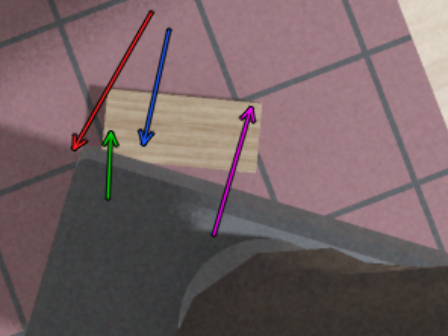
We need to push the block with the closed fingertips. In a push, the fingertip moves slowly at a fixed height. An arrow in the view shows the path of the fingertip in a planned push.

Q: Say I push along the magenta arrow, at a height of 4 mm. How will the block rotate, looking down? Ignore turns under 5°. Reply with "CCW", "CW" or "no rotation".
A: CCW
